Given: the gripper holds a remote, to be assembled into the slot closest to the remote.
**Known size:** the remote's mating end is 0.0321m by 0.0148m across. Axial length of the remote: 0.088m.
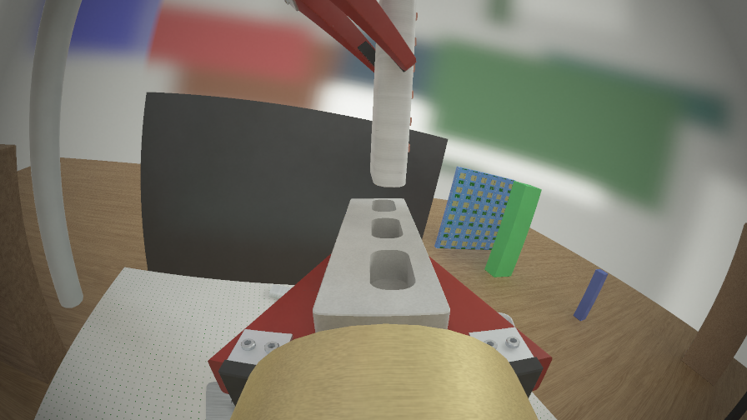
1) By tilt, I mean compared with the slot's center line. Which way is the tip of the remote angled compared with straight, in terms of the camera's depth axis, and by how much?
Away from the camera, 7°
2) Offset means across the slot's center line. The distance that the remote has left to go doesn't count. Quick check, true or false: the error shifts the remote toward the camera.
True
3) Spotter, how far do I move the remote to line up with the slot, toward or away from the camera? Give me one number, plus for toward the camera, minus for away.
-3.0 mm
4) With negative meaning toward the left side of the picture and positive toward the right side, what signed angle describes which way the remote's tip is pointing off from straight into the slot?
-3°
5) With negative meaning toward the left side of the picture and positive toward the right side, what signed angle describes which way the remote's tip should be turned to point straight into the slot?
+3°
